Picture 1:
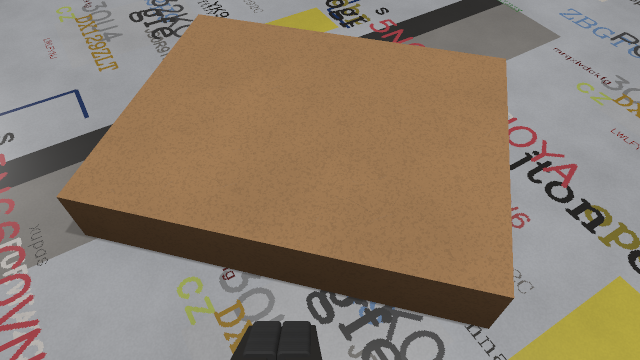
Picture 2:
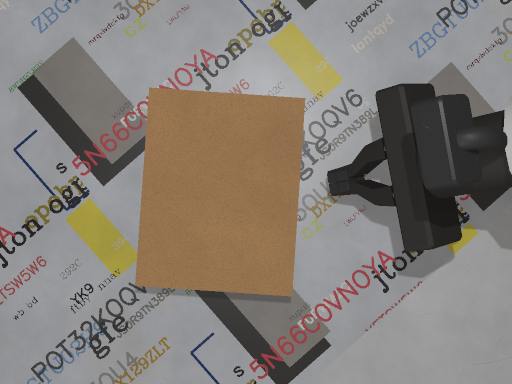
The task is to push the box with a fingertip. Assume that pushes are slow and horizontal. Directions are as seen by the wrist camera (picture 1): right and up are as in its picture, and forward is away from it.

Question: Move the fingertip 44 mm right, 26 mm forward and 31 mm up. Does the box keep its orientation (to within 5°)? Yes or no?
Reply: No
